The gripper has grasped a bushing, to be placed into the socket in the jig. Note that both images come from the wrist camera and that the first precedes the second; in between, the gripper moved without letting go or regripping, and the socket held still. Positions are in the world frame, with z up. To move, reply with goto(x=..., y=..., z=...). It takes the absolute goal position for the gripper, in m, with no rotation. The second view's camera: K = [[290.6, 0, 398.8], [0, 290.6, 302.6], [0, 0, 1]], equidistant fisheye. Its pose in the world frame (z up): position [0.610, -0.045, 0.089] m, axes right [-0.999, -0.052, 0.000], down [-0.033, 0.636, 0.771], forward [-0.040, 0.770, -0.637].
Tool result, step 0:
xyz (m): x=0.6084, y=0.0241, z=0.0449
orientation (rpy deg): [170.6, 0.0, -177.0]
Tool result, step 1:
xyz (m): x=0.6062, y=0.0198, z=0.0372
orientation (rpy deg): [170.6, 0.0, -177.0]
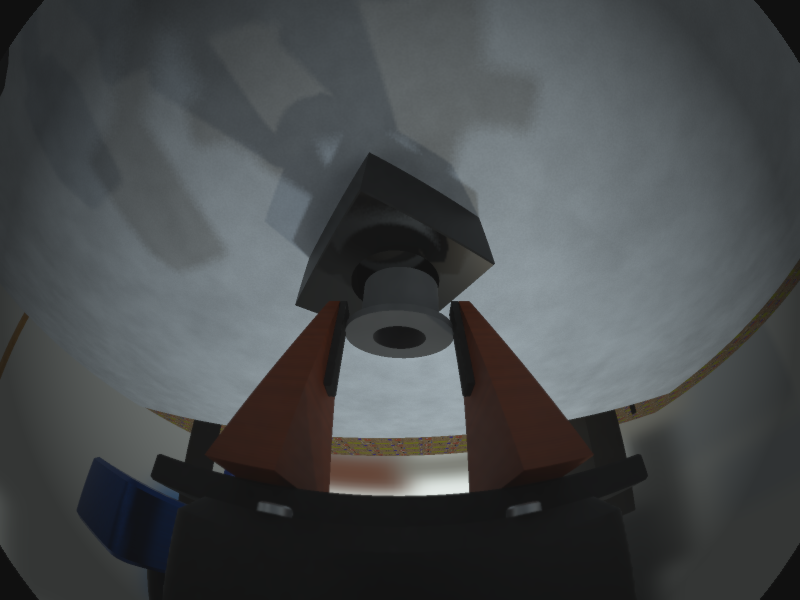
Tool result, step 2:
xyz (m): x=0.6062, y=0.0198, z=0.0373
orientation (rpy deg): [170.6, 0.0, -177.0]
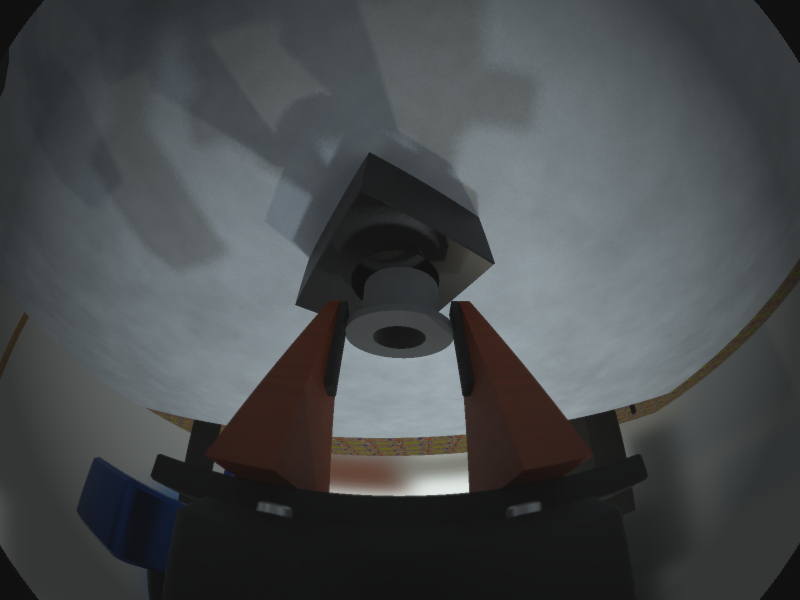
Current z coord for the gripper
0.0373

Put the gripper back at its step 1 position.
goto(x=0.6062, y=0.0198, z=0.0372)

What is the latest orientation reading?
[170.6, 0.0, -177.0]

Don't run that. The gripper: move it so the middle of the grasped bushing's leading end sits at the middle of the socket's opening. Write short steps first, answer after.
Now at x=0.6062, y=0.0198, z=0.0373
Move by x=0.0018, y=0.0013, z=-0.0037
x: 0.6062 + 0.0018 = 0.6080
y: 0.0198 + 0.0013 = 0.0211
z: 0.0373 - 0.0037 = 0.0336
Final answer: goto(x=0.6080, y=0.0211, z=0.0336)
